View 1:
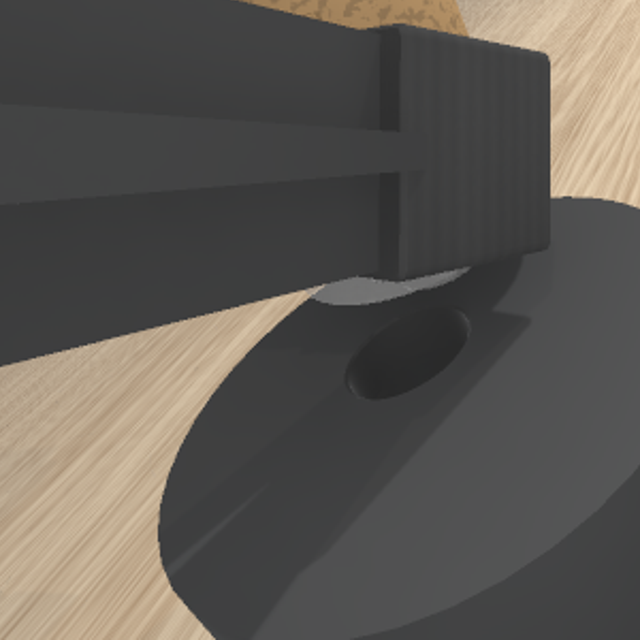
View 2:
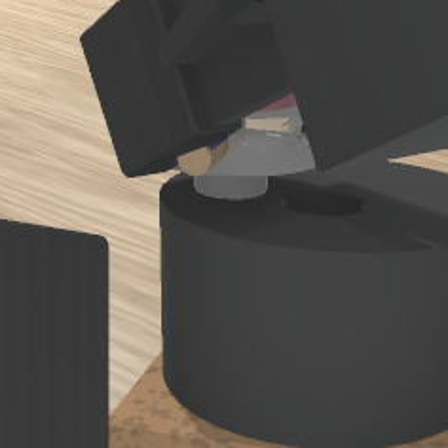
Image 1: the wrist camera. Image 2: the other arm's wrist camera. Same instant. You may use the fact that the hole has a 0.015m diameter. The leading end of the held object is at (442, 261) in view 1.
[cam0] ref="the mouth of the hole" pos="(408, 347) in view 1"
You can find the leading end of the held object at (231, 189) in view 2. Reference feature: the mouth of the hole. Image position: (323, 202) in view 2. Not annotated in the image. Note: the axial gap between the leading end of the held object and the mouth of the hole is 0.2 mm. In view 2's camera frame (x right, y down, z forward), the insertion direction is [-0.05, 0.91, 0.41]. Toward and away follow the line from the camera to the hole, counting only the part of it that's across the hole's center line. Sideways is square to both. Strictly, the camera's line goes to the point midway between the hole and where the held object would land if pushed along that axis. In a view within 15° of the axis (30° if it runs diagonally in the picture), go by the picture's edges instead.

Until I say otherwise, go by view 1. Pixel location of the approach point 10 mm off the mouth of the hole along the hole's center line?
(375, 282)
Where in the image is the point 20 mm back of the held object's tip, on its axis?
(387, 142)
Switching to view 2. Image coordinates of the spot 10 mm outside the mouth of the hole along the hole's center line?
(326, 147)
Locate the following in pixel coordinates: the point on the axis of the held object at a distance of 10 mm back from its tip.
(231, 135)
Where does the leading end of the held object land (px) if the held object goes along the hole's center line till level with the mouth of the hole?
(231, 190)
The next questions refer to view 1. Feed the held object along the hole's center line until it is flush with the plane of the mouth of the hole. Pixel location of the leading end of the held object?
(442, 262)
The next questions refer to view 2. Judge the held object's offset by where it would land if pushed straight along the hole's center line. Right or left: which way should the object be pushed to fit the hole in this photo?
It should be pushed to the right.
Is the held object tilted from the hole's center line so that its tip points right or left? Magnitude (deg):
0.0 deg
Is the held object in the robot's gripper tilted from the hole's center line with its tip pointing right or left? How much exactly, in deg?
0.0 deg
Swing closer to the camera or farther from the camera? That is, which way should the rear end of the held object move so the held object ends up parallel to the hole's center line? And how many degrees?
0.1 deg closer
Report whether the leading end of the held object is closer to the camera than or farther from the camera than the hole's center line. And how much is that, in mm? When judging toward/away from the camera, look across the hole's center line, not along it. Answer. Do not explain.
5 mm farther
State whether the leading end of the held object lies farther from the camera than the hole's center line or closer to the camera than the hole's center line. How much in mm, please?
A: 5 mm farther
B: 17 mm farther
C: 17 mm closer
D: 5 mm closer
A
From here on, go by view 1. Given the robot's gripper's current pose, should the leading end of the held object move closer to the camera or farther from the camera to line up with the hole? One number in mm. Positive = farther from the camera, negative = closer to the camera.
-15
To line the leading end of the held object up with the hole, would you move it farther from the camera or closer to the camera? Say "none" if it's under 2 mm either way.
Closer
